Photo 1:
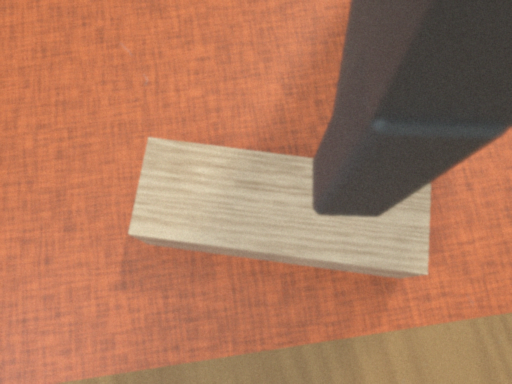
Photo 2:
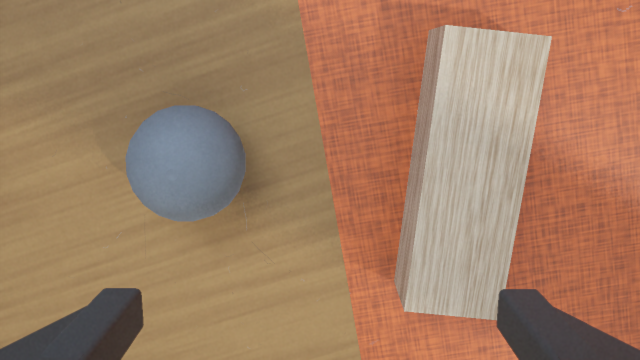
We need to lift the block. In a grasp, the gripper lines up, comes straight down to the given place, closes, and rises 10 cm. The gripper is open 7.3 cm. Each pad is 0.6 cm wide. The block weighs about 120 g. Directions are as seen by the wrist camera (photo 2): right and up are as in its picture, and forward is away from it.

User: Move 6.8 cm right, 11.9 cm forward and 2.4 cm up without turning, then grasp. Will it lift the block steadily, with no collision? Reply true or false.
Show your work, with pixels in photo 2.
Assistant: Open fingertips: (394, 186) and (566, 186)
Their height above the table: 4.0 cm
Way in: clear.
Between the pads: nothing. They close 0.5 cm short of it.
Answer: false
